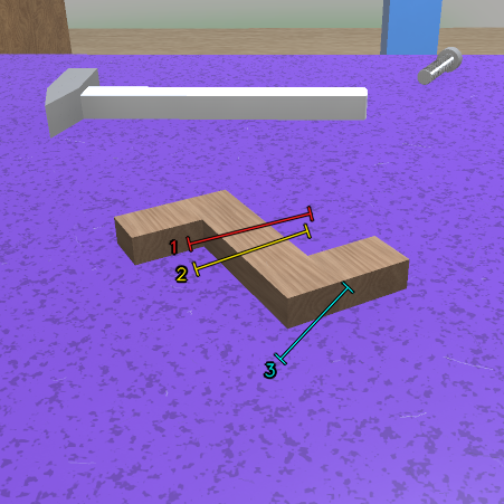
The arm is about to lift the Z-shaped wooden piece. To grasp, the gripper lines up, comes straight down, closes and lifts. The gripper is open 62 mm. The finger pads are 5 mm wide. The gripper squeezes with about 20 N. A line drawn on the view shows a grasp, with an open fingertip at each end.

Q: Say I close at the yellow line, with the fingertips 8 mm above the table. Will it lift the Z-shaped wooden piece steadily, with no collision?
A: Yes
